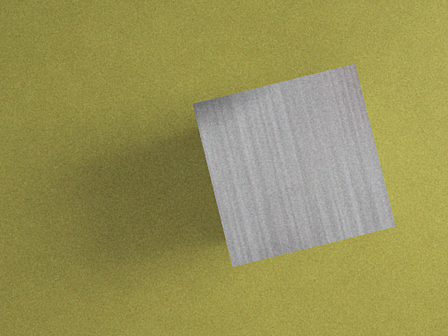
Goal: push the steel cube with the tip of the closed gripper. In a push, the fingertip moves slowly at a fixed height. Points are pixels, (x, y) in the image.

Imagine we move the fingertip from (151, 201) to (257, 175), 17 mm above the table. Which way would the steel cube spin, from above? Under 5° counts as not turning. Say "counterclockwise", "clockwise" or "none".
none

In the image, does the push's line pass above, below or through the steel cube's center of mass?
Through it

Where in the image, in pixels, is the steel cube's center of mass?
(294, 164)
